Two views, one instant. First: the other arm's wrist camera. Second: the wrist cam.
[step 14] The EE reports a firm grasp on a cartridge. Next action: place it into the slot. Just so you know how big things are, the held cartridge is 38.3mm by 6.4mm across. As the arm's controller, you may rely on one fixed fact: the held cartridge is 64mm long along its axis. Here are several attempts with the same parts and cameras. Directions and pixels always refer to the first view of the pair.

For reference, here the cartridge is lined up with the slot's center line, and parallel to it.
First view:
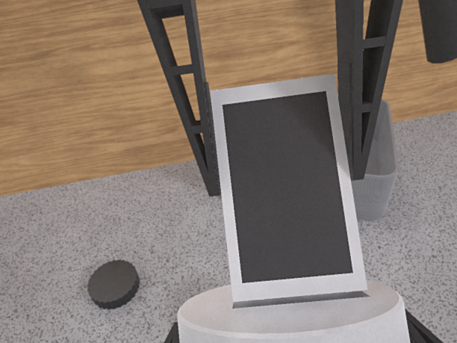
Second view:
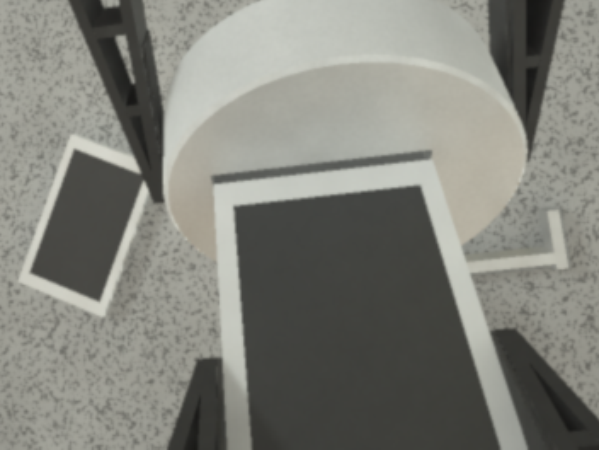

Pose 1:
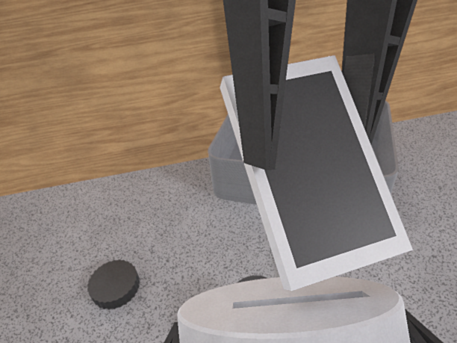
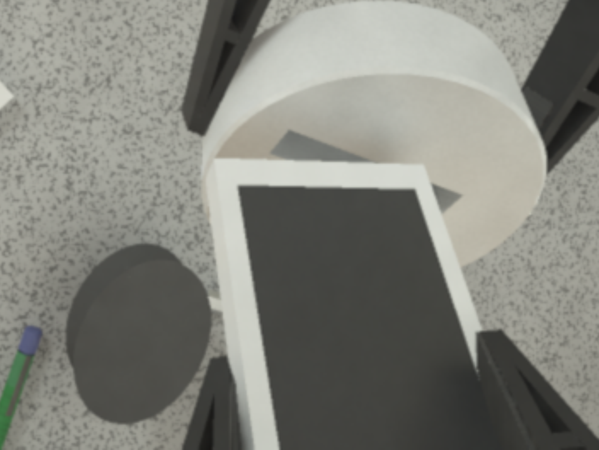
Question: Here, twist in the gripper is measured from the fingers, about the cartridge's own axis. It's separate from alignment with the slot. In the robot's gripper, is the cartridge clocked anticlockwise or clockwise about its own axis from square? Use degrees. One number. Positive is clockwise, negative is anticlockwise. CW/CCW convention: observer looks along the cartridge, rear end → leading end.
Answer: 20
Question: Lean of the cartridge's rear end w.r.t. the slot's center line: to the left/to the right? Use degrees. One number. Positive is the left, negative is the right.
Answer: 11
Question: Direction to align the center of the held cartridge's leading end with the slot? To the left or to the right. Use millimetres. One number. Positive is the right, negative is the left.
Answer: -15.1
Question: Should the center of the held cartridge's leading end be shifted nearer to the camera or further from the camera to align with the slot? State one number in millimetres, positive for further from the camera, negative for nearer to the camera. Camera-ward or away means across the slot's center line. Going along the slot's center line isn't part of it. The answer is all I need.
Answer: 0.9
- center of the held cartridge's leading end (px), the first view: (348, 269)
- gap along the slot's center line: 8.0 mm
